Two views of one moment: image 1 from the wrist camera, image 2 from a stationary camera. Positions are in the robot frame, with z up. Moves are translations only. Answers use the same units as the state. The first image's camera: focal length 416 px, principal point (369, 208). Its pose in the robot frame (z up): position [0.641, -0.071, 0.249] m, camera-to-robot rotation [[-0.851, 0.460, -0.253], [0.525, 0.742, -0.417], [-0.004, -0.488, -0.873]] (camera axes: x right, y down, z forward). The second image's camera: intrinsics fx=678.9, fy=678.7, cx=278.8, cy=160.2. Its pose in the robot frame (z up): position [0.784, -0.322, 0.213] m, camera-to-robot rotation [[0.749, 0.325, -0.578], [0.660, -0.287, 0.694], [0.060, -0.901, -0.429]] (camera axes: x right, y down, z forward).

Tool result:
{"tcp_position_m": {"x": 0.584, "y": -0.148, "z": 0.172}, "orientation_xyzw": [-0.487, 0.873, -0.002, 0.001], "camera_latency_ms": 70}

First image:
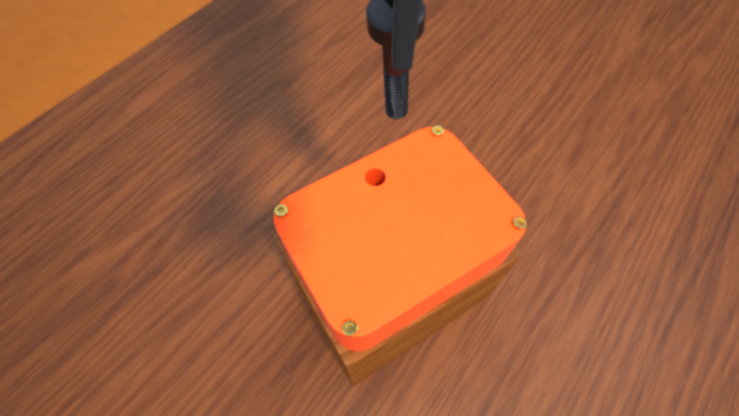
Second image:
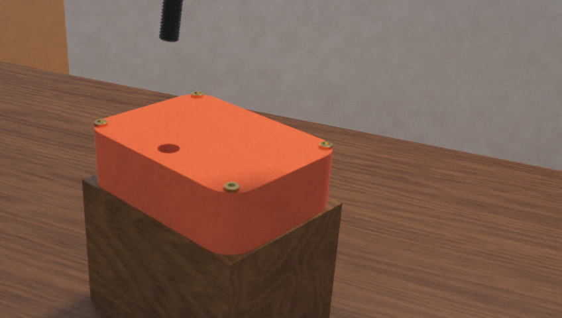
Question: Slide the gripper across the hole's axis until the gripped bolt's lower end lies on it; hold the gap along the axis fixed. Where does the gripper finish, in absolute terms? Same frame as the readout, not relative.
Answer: {"x": 0.589, "y": -0.153, "z": 0.172}
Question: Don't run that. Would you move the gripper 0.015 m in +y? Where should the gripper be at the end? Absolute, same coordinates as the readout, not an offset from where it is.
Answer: {"x": 0.584, "y": -0.133, "z": 0.172}
